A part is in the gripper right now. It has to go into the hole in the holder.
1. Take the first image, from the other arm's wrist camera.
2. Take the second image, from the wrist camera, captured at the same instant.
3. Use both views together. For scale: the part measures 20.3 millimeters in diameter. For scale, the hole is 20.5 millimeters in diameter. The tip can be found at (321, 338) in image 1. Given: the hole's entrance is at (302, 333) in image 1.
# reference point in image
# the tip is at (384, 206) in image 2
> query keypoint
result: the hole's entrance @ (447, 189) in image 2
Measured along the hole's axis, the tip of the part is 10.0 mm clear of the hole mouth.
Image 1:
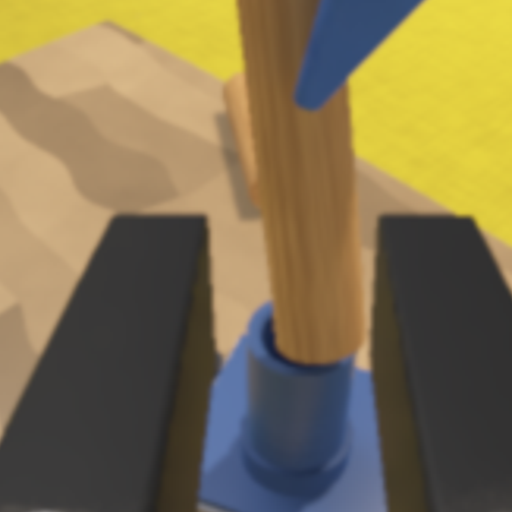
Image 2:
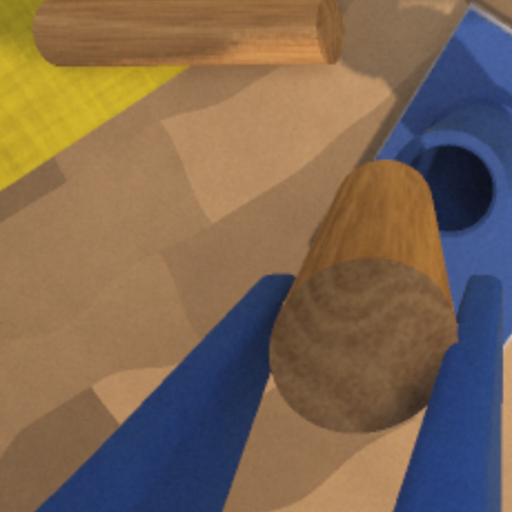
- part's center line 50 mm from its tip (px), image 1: (301, 124)
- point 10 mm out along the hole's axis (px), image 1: (304, 303)
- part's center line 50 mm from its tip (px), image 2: (375, 272)
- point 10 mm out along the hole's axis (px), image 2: (436, 201)
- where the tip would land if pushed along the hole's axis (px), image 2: (397, 194)
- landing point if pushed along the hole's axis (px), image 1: (318, 367)
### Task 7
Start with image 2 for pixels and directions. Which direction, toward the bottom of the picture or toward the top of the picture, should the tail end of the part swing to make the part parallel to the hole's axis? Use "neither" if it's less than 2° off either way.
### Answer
down
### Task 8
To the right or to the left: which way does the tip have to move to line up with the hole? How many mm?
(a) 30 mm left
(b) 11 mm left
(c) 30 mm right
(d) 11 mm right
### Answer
d
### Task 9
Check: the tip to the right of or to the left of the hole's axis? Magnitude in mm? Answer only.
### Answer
left, 11 mm
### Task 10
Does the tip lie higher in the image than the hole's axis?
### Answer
no
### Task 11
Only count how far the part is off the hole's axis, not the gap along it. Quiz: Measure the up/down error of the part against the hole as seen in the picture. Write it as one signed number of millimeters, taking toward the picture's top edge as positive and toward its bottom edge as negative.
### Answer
-1 mm
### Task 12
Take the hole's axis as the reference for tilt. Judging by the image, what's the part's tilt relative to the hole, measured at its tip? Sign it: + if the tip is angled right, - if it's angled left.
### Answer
-16°
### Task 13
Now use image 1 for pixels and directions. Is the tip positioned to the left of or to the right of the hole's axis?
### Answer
right
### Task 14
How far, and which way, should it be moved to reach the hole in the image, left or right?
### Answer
4 mm left
